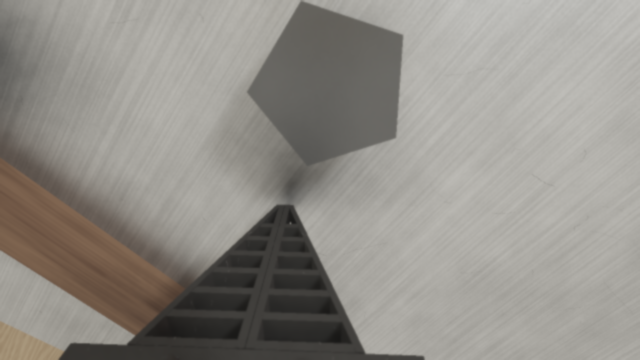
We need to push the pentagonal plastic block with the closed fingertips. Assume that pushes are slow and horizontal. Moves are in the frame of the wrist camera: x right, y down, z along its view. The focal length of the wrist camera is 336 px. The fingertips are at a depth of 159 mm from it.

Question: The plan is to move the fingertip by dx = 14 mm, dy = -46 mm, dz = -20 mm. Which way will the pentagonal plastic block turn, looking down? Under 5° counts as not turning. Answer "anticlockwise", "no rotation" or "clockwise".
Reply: no rotation

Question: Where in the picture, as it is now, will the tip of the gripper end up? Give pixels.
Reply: (315, 105)

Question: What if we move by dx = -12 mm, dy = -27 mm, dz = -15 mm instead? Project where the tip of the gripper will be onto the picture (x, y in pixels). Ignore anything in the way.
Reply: (253, 150)

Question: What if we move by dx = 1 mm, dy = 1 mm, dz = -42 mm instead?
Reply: (276, 224)
